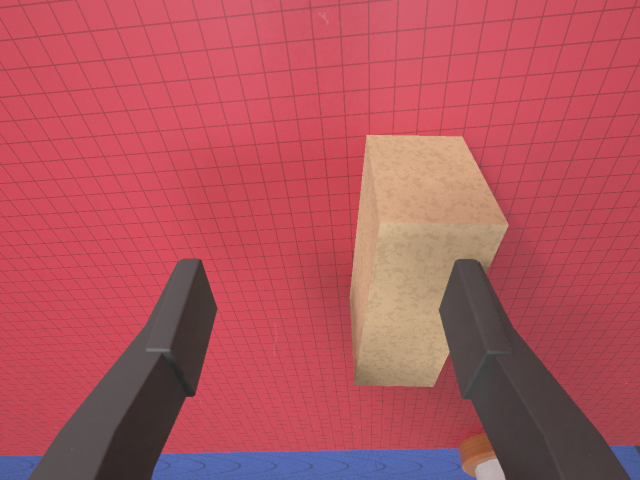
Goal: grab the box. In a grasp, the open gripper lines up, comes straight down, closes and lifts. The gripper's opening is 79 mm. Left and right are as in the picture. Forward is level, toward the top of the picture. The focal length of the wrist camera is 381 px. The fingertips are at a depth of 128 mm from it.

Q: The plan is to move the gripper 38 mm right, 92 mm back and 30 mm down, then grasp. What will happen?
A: It's held firmly, and lifts cleanly.

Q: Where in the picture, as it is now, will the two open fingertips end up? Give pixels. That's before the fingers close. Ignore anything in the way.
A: (323, 351) and (465, 352)

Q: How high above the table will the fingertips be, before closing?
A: 33 mm

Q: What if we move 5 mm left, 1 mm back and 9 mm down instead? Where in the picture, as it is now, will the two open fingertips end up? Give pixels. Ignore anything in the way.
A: (203, 268) and (425, 268)

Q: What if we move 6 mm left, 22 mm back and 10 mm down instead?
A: (211, 301) and (411, 302)
